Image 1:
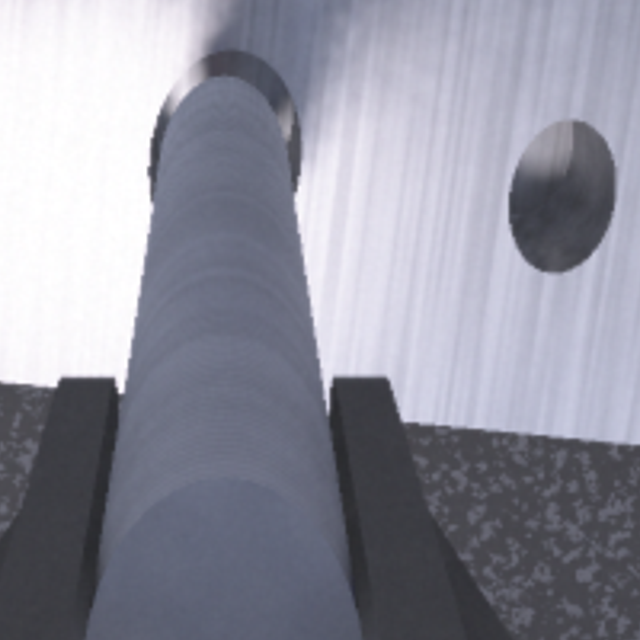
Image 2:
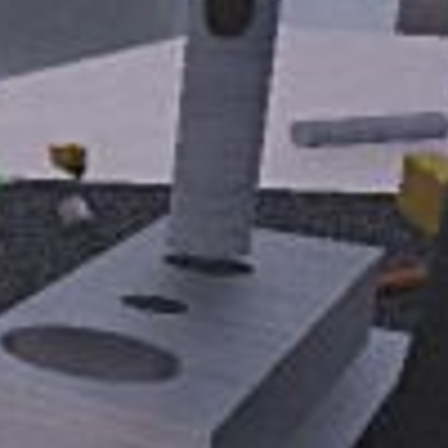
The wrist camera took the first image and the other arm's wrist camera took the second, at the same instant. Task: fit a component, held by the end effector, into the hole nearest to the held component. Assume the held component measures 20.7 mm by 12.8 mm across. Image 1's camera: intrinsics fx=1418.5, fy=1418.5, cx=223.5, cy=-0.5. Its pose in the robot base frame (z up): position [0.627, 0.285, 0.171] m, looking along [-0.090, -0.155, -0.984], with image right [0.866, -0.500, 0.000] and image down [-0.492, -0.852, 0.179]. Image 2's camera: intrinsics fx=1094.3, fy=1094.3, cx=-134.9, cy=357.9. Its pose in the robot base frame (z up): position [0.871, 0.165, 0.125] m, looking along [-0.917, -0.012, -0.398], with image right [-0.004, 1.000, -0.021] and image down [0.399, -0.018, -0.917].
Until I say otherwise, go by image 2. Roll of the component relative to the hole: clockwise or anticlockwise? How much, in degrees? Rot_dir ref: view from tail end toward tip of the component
6° anticlockwise
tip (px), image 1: (224, 178)
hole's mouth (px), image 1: (224, 162)
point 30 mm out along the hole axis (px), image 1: (225, 272)
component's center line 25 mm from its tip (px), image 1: (224, 273)
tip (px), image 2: (207, 249)
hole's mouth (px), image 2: (207, 264)
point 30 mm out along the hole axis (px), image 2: (220, 146)
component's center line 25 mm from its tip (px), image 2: (218, 151)
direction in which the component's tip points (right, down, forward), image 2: [0.02, 0.92, 0.40]
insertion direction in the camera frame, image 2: [0.02, 0.92, 0.40]
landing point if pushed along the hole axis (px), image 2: (206, 263)
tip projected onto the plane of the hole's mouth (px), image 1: (224, 167)
